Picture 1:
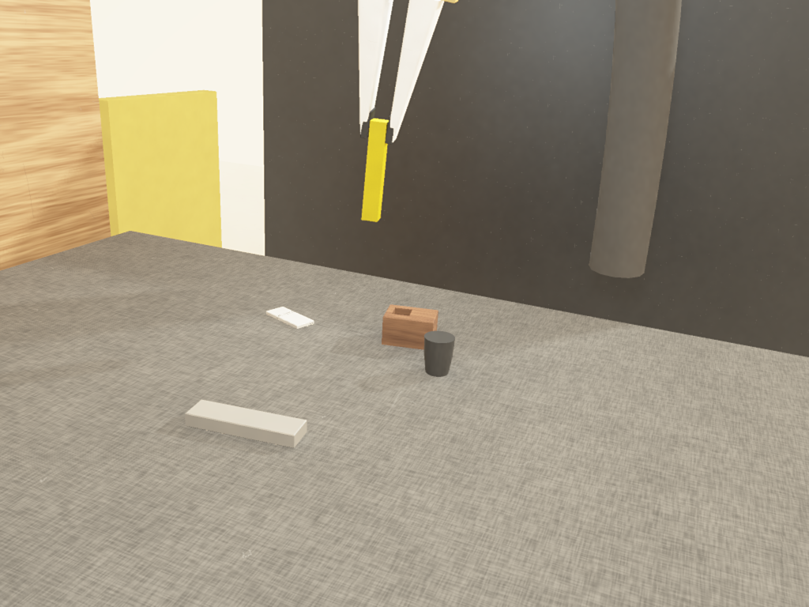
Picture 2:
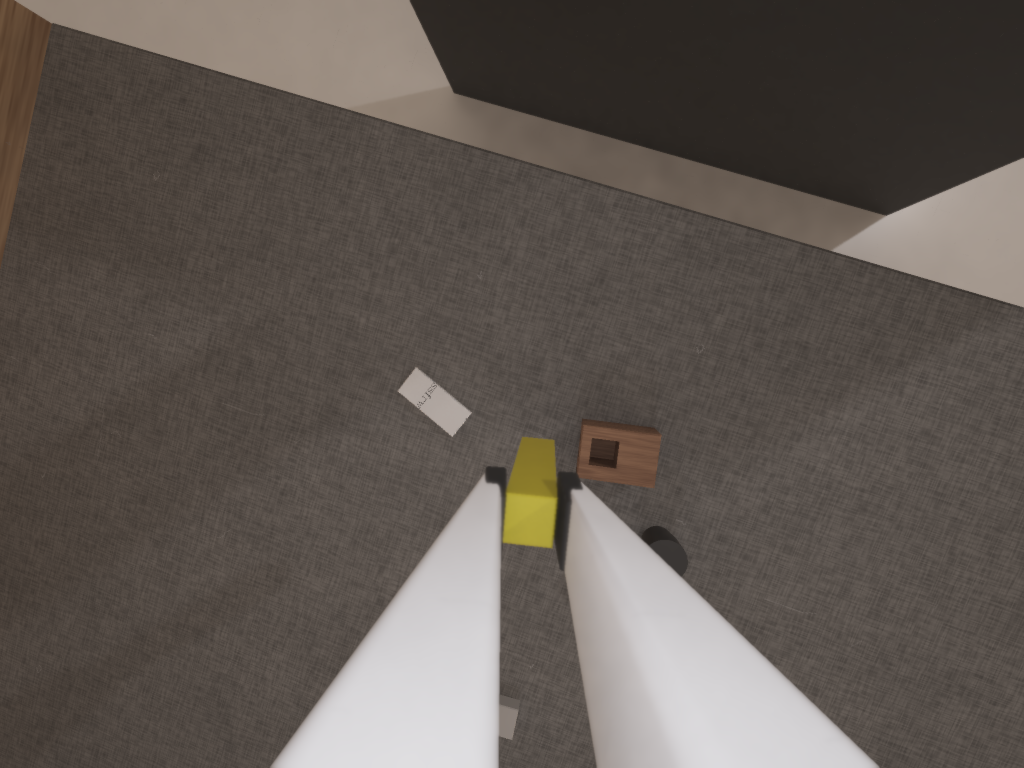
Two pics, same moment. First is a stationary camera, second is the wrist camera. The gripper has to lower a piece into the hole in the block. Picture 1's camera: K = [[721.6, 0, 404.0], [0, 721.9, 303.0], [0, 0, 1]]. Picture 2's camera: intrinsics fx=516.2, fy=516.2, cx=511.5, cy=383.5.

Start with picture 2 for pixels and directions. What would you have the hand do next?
Tilt the piece's rear end 3° left, pivoting on its tip. Move the piece 35 mm right and 16 mm toward the bottom of the picture. Then push it straight in.

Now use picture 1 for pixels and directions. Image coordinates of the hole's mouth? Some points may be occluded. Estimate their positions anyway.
[402, 311]

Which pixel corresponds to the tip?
[370, 219]

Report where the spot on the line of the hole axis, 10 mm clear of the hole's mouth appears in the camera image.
[402, 301]

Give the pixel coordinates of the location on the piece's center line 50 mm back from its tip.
[375, 165]

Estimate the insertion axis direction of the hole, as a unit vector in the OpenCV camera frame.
[-0.06, 0.93, 0.35]

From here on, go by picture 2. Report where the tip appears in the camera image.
[536, 453]

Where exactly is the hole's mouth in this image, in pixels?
[604, 453]

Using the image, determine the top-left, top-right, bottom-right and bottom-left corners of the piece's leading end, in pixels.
[523, 437], [553, 440], [550, 470], [520, 467]

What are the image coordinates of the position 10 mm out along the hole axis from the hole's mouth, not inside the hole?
[604, 456]

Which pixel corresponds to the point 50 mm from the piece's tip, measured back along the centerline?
[533, 483]

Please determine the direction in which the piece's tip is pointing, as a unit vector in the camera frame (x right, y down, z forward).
[0.07, -0.08, 0.99]

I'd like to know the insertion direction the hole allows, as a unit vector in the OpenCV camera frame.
[0.12, -0.07, 0.99]

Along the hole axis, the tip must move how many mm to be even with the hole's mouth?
83 mm

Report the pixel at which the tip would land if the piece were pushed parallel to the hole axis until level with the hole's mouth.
[546, 426]

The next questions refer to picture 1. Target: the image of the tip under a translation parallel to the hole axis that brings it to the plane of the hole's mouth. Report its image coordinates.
[367, 302]
